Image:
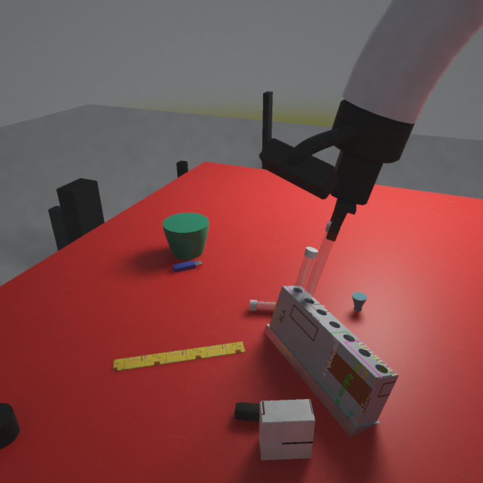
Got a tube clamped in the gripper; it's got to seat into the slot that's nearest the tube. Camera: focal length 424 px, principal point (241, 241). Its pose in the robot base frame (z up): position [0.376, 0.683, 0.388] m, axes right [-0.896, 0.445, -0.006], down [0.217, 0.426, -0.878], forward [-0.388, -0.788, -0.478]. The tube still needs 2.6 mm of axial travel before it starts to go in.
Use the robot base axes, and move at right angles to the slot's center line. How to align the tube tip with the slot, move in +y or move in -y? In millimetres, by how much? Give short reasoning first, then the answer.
Move right ≈ 4.2 mm, along [-0.68, 0.70, -0.21]
Move away from the camera ≈ 0.4 mm, along [-0.67, -0.71, -0.20]
y: 4.2 × 0.7 + 0.4 × -0.71 = 2.7 mm
Final answer: 2.7 mm +y
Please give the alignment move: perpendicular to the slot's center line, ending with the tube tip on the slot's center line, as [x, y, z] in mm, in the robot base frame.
[-3.1, 2.7, -0.9]
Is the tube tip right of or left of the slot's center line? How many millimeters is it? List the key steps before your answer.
Tip at (306, 298), slot at (309, 300)
Gap along the axis ≈ 2.6 mm
Pushed straight in, it lands at (306, 299)
Its miss has a component of 3.4 px left
Scale that way ≈ 0.8 px/mm
Offset = 3.4 / 0.8 = 4.2 mm
Final answer: 4.2 mm left
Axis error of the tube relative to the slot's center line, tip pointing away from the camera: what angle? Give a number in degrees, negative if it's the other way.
10
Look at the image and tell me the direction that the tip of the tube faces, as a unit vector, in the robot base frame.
[0.18, -0.13, -0.97]
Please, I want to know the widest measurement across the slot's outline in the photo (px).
11
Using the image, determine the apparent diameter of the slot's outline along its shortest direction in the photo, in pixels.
4
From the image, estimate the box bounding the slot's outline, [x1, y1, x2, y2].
[304, 298, 314, 303]
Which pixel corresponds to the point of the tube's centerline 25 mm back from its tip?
(312, 282)
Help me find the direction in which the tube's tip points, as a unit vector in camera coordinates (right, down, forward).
[-0.21, 0.84, 0.50]
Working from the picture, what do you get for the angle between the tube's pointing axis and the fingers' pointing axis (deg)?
0
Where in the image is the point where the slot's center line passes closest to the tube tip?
(310, 299)
